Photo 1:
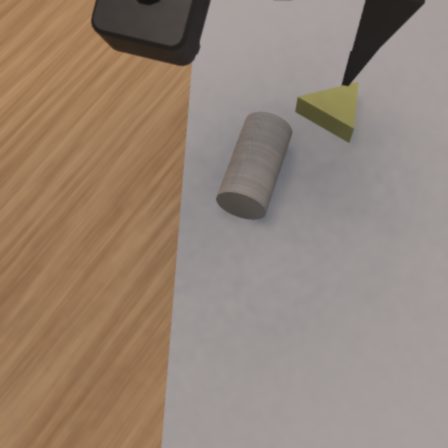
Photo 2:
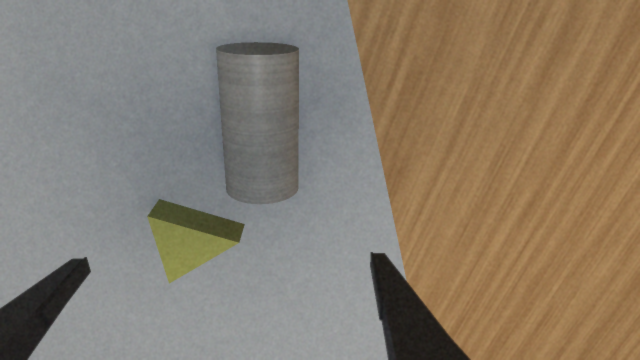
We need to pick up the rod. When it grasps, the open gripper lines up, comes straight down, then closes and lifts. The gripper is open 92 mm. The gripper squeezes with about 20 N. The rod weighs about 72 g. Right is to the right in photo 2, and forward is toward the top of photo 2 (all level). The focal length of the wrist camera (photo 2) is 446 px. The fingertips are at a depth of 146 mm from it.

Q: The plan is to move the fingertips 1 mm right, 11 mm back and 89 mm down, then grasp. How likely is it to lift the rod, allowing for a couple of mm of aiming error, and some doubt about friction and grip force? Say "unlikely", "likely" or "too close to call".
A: likely

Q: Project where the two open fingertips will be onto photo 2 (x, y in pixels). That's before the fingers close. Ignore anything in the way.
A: (176, 180) and (353, 176)
